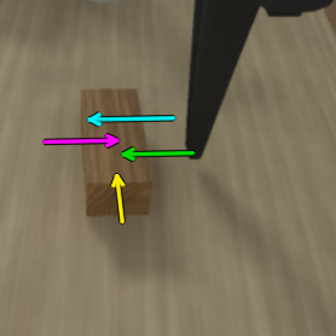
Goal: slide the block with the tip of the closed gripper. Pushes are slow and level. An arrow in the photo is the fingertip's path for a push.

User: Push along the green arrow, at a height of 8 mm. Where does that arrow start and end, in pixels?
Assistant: From (192, 153) to (123, 154)

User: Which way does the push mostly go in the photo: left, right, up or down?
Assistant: left

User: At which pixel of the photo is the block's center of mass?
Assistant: (112, 148)

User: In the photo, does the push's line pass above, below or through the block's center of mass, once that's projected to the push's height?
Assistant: Through it

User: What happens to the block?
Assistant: It slides along with almost no turn.
